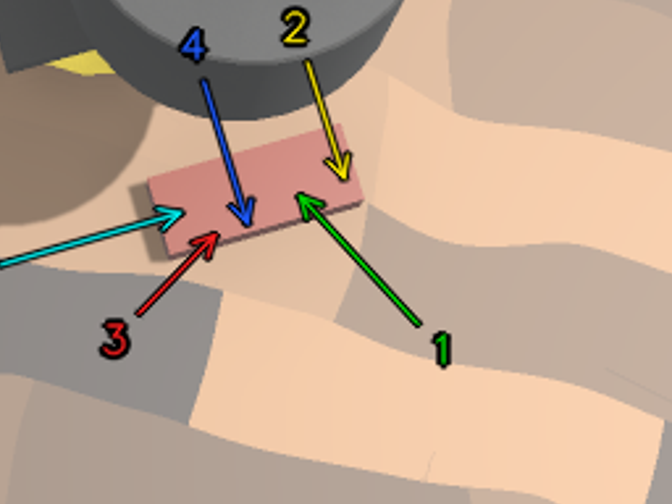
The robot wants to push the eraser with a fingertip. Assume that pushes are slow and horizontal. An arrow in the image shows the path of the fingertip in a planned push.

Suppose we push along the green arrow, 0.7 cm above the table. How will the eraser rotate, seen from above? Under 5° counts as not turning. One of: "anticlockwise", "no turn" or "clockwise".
anticlockwise
